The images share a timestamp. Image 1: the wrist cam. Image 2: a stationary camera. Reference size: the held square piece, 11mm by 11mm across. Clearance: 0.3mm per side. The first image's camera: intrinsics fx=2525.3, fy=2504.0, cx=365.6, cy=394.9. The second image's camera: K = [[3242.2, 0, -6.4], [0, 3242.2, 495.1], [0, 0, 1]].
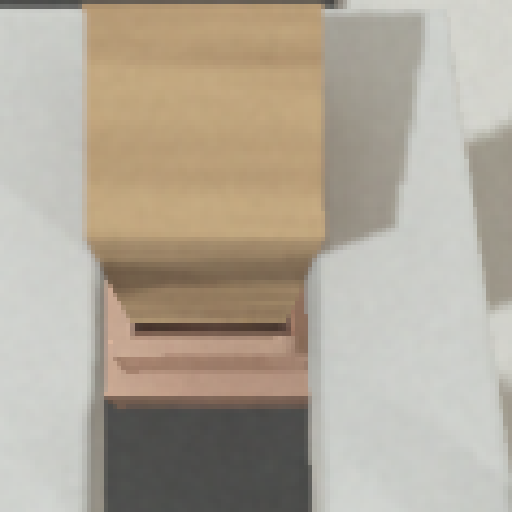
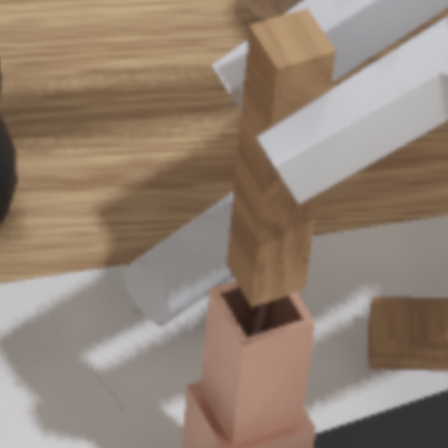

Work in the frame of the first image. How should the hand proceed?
It's lined up and straight, so push it straight in.
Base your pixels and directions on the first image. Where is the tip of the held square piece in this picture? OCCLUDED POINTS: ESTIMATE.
(207, 245)
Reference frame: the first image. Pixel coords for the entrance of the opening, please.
(211, 256)
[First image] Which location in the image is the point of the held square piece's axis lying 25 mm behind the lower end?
(206, 208)
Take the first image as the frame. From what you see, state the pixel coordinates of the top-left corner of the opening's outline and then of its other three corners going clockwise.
(132, 179), (289, 178), (290, 333), (133, 334)
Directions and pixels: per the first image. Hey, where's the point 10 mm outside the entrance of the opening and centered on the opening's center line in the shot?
(212, 243)
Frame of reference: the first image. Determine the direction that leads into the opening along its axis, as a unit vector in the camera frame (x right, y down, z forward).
[-0.06, 0.03, 1.00]
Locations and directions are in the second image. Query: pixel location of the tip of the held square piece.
(265, 277)
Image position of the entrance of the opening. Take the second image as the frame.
(261, 305)
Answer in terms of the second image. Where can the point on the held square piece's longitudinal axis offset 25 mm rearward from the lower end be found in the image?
(275, 187)
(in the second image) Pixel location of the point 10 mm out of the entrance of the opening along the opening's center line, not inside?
(265, 271)
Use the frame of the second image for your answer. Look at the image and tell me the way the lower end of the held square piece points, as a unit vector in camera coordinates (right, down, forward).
[0.00, 0.59, 0.81]
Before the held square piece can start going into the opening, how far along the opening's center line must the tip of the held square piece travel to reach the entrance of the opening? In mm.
8.6 mm
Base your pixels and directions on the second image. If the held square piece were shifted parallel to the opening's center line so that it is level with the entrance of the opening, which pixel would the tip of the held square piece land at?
(262, 306)
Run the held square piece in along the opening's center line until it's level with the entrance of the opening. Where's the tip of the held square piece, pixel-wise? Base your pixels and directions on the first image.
(208, 256)
